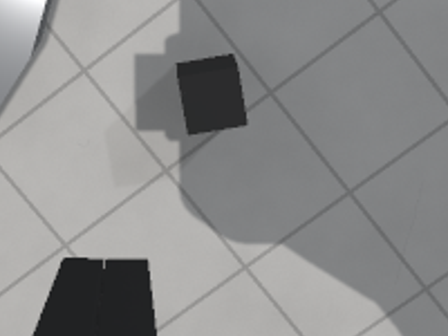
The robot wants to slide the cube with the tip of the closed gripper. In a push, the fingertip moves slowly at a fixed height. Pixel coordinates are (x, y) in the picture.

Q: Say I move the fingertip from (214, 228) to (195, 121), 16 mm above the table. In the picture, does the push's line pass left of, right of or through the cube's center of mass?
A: Left of it

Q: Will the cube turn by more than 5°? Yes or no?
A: Yes
